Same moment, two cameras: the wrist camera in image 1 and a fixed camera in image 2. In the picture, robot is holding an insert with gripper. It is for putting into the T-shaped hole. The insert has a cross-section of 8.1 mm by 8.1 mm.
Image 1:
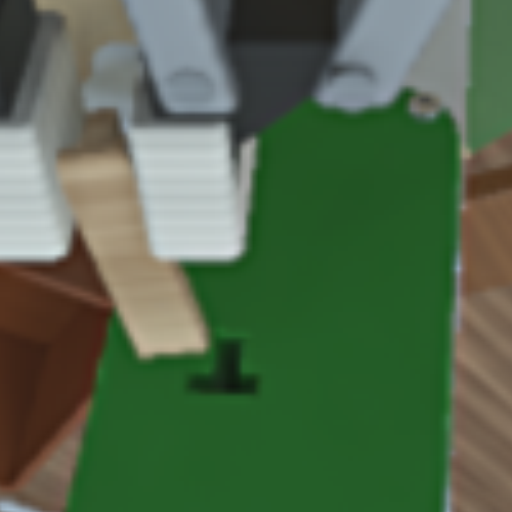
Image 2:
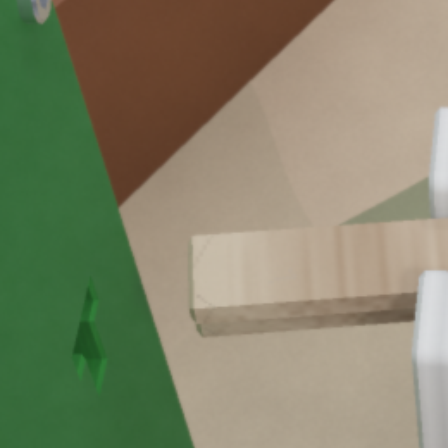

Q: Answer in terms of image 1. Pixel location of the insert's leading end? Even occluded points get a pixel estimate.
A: (178, 328)

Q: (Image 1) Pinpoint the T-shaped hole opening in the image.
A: (226, 362)

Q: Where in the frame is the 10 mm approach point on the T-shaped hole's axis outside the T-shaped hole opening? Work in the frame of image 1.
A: (217, 316)

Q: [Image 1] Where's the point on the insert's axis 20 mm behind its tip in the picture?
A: (129, 215)

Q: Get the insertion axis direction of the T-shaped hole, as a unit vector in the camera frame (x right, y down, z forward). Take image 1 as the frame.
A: [0.00, 0.67, 0.75]

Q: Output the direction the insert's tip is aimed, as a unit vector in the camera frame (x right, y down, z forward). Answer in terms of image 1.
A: [0.16, 0.72, 0.68]

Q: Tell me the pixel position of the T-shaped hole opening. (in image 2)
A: (92, 347)

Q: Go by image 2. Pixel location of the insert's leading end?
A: (192, 298)

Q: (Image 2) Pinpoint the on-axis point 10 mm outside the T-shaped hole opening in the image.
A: (203, 347)

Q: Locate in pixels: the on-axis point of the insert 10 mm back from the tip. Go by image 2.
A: (303, 290)

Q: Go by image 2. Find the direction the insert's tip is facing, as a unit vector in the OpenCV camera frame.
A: [-0.99, 0.08, -0.12]

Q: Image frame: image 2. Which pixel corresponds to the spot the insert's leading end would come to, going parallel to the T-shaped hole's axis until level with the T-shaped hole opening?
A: (99, 298)

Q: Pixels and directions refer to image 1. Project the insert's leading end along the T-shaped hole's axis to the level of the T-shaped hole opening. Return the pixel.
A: (187, 367)

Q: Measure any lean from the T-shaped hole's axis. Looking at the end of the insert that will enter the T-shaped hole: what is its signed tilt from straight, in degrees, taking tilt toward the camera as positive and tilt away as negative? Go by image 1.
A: 7°

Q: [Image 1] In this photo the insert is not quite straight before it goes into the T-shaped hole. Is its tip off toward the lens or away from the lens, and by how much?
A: Toward the lens, 7°

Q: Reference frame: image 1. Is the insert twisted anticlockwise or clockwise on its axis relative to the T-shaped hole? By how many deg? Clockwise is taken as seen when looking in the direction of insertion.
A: Anticlockwise, 3°

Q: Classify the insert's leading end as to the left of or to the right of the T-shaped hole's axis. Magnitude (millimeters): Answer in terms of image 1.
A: Left, 4.9 mm

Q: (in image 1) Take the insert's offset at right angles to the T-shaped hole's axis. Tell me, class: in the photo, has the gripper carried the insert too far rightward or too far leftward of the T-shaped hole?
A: It has carried it too far leftward.

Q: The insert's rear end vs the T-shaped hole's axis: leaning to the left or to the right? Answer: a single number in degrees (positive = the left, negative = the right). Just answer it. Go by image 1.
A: +7

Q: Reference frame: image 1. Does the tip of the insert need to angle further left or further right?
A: Further left

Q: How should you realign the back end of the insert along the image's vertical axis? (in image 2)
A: Tilt it down
